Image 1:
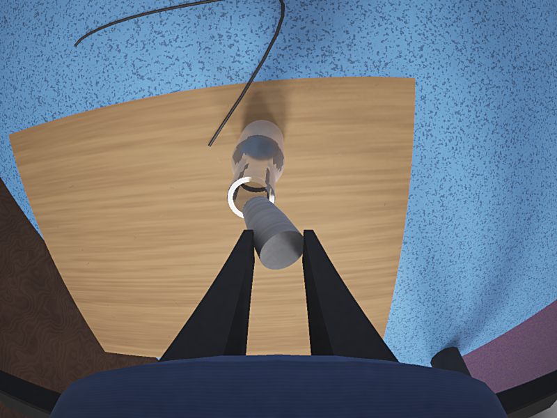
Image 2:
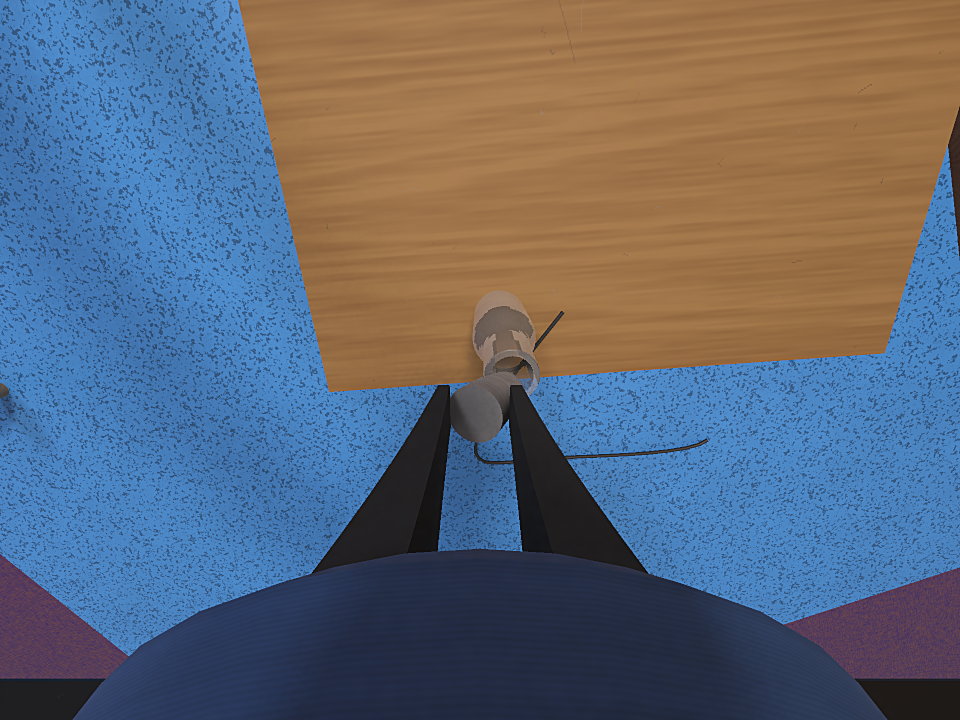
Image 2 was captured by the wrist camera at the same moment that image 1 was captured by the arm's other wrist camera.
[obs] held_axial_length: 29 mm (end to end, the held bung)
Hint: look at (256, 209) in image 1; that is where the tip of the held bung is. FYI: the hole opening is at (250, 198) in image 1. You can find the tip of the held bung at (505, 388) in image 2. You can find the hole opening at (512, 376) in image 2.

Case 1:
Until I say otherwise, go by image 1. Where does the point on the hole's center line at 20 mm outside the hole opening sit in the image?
(247, 219)

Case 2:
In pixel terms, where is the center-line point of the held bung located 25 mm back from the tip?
(279, 244)

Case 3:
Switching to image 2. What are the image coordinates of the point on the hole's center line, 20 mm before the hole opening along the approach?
(516, 398)

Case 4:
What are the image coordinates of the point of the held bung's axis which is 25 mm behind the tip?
(479, 410)

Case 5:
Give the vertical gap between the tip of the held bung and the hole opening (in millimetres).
11.3 mm

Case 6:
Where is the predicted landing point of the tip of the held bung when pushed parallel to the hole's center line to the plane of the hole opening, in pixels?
(503, 377)

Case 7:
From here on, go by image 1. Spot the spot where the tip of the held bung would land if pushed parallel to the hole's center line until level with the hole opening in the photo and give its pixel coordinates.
(258, 198)

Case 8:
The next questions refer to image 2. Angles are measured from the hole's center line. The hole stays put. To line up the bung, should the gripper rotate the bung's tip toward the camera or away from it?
Rotate the tip 12° toward the camera.

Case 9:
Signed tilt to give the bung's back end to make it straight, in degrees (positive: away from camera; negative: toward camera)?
+12°

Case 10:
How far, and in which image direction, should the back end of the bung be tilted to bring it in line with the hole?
20° to the right

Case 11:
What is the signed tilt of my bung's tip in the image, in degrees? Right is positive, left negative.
20°

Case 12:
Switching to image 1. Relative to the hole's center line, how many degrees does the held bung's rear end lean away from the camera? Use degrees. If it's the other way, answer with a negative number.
3
